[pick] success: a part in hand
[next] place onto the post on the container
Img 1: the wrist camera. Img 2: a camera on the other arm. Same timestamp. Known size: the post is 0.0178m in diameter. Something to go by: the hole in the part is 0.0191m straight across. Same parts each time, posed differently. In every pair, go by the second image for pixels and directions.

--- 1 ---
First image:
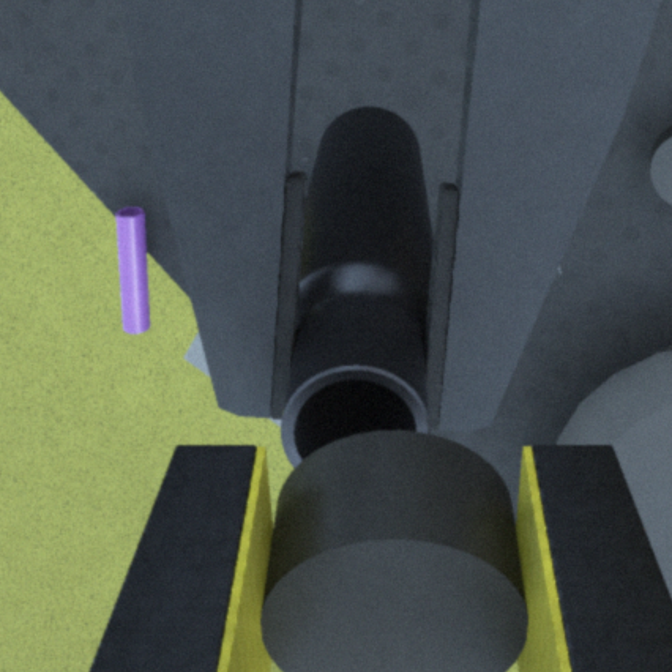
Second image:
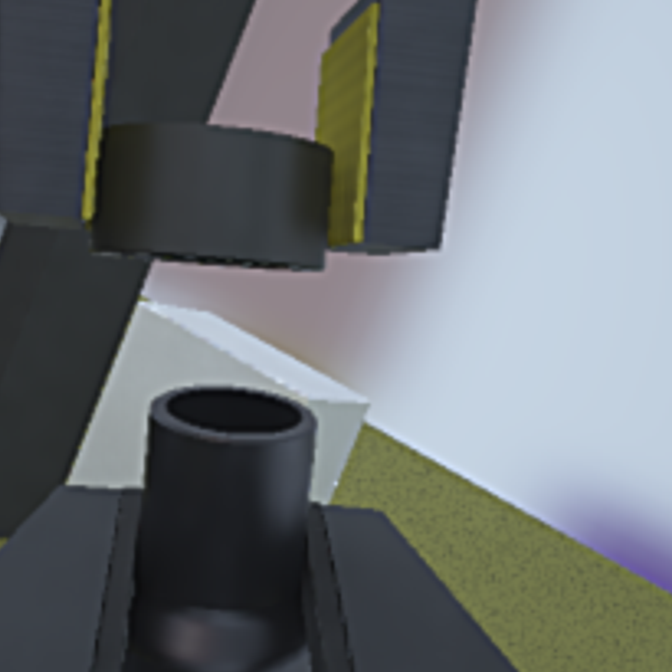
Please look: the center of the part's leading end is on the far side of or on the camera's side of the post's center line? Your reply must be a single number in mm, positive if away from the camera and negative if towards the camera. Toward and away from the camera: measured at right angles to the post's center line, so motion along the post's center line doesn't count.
-2.2
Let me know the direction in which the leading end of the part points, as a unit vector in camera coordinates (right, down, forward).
[-0.08, 1.00, -0.05]

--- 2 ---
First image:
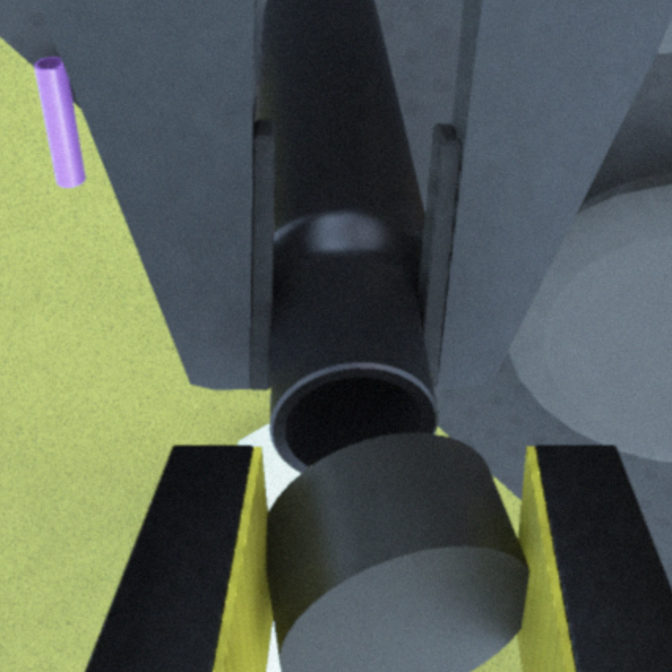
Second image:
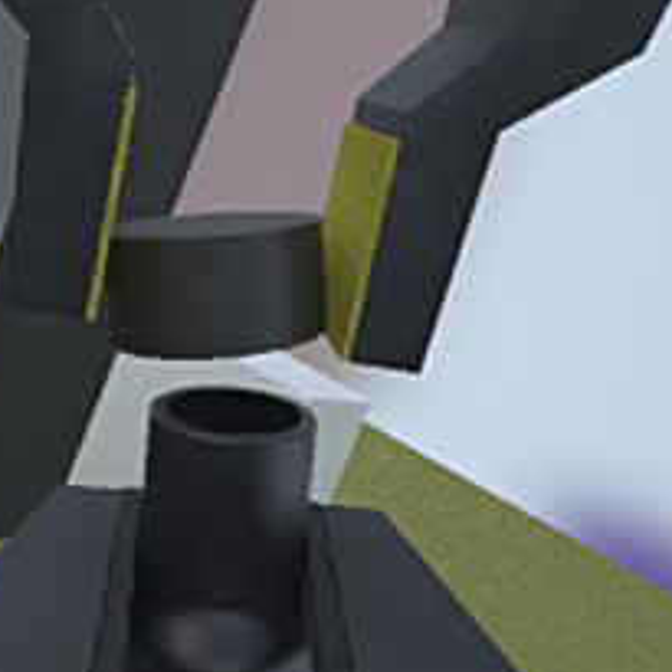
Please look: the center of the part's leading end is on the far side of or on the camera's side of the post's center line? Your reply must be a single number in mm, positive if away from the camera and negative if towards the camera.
4.1
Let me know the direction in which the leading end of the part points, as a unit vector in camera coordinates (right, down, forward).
[0.06, 0.99, 0.13]

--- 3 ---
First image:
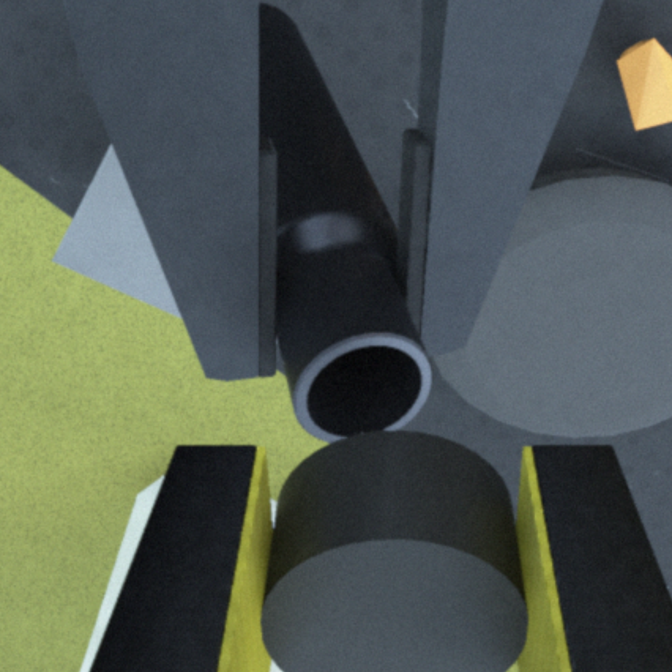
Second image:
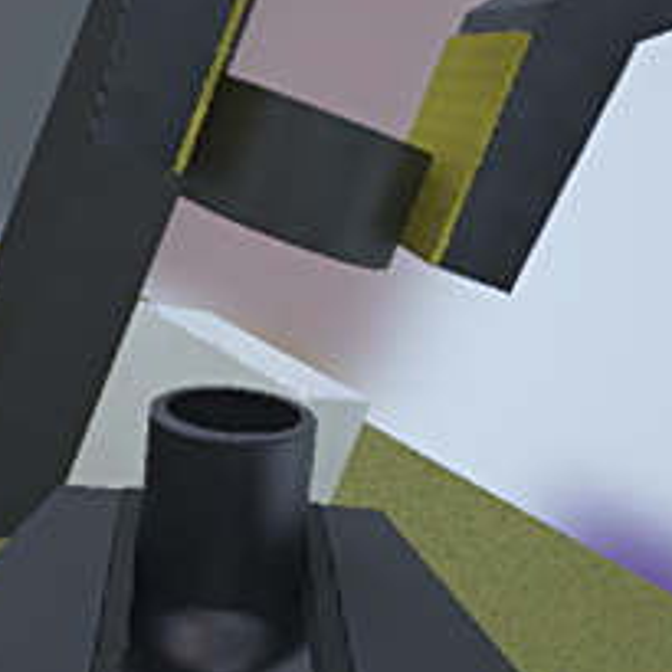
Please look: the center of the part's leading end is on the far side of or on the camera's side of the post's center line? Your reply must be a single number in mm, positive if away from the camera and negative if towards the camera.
-3.0
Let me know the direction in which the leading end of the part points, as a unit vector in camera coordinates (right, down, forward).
[-0.36, 0.93, 0.12]

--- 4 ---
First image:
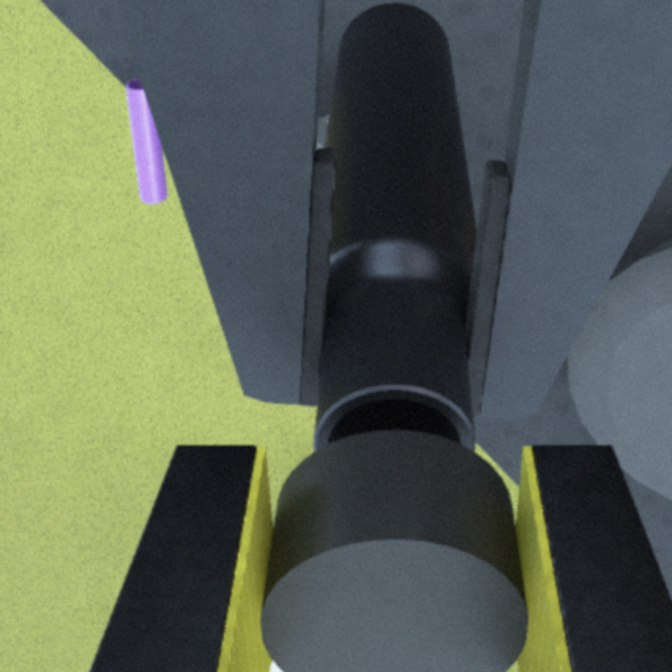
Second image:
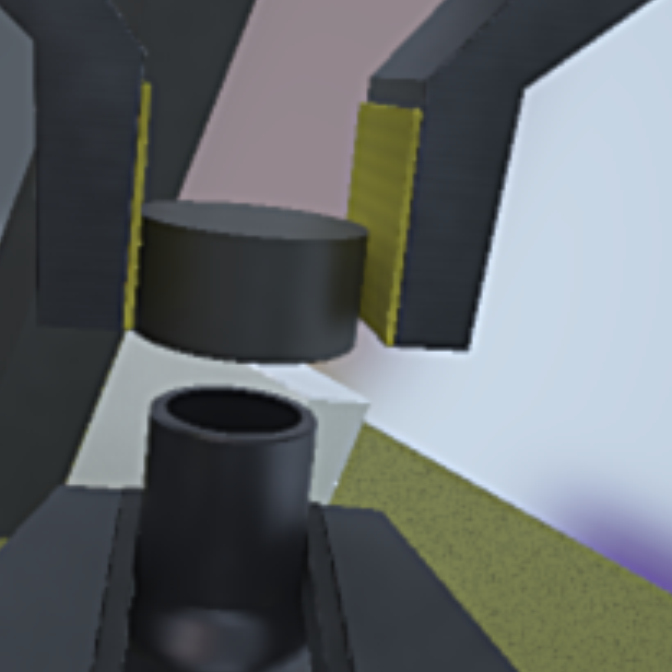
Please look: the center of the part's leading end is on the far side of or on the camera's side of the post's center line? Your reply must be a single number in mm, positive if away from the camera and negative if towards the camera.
0.0
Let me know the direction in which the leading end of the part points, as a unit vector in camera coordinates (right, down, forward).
[-0.10, 0.98, 0.16]

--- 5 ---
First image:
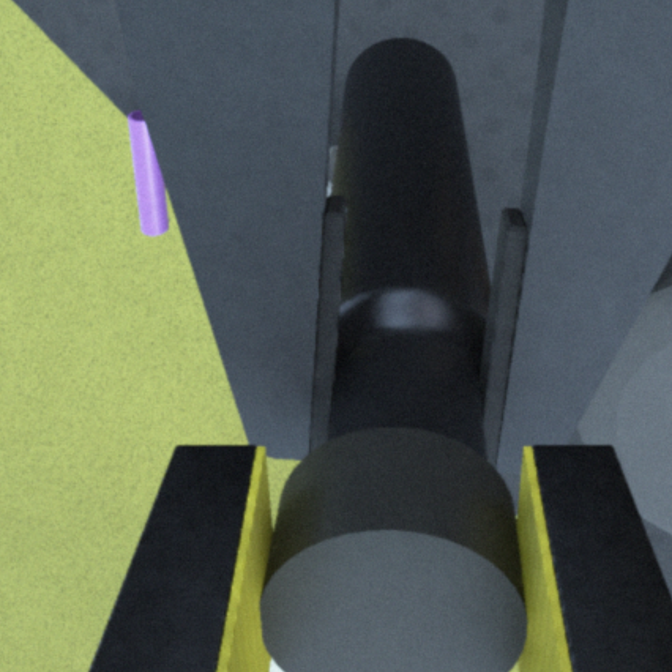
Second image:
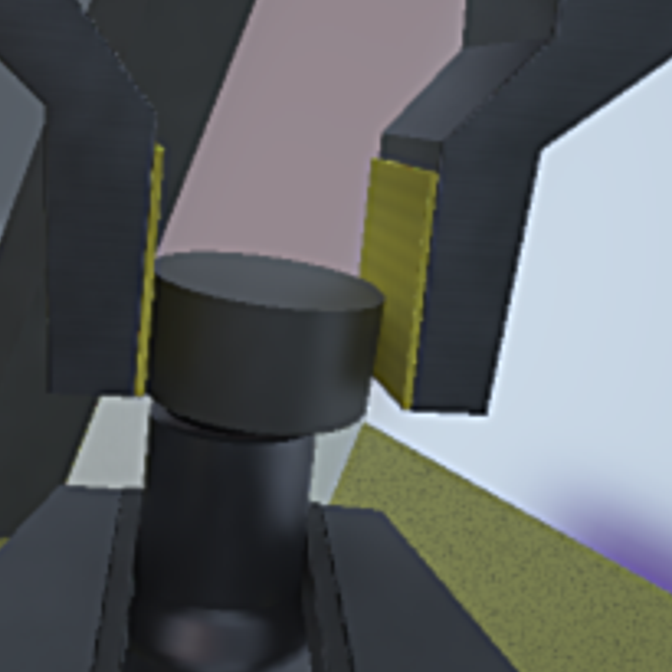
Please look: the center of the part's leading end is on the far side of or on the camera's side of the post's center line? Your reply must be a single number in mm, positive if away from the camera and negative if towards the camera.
-2.5
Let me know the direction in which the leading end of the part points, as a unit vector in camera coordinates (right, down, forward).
[-0.14, 0.98, 0.17]

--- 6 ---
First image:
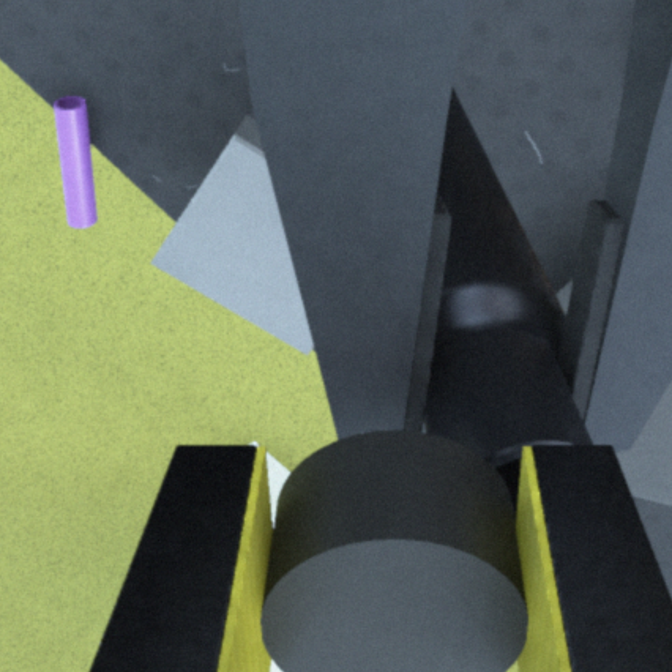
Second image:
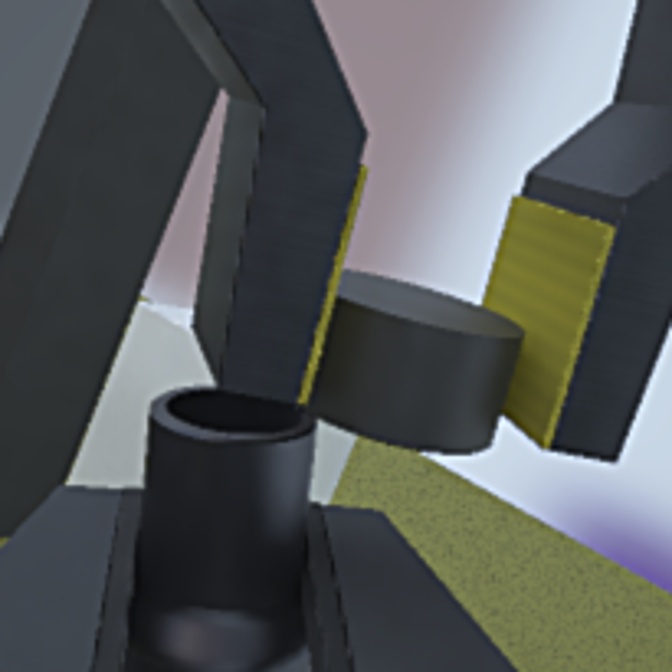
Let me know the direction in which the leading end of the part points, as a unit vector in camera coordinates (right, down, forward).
[-0.24, 0.96, 0.14]
